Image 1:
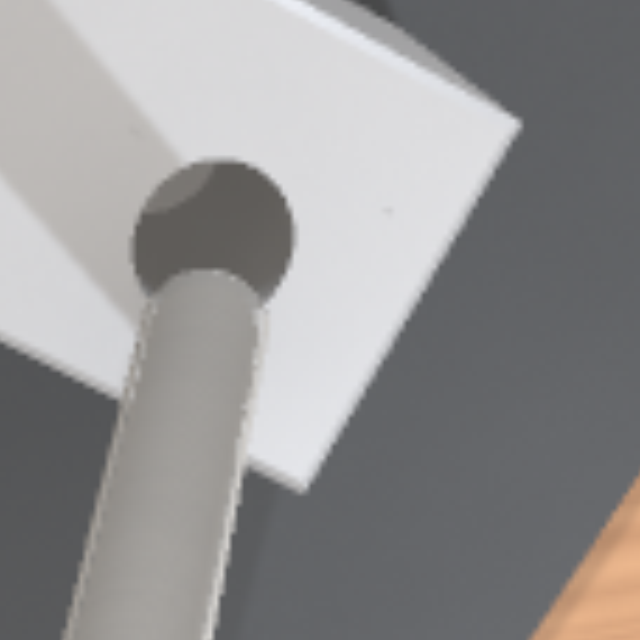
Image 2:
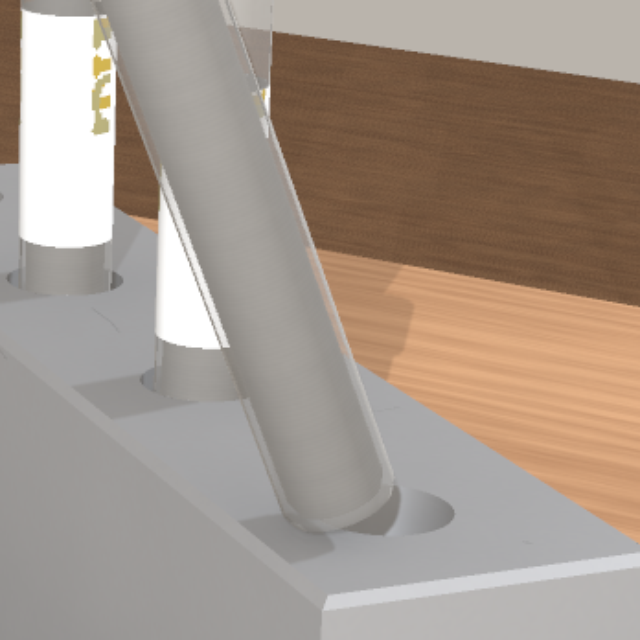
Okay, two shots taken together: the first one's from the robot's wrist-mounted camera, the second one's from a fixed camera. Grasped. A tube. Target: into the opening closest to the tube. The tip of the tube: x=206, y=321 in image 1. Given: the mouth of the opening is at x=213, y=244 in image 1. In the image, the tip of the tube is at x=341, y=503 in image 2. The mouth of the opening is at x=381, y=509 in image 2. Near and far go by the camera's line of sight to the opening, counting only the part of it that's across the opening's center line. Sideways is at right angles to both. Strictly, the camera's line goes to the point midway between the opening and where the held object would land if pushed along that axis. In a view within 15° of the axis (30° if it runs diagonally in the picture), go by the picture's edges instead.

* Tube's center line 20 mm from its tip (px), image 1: x=172, y=478
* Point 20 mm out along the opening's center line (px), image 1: x=251, y=310
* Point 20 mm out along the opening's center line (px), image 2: x=397, y=272
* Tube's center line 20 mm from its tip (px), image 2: x=262, y=284
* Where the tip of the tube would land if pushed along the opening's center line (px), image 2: x=340, y=524
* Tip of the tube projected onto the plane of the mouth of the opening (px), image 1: x=203, y=315
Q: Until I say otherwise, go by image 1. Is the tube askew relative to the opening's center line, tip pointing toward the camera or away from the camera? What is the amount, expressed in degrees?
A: 9° toward
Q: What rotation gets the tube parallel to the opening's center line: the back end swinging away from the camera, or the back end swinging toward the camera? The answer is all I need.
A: Toward
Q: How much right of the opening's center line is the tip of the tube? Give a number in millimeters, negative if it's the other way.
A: -3.0
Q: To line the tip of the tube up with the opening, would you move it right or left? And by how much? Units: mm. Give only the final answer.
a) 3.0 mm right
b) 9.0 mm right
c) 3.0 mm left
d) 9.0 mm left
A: a
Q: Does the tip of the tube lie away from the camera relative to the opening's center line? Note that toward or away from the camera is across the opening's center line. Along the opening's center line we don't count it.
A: Yes
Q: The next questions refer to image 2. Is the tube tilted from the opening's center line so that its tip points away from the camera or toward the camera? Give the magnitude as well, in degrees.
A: 8° away
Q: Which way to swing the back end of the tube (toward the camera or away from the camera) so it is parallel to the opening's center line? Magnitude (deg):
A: 8° away
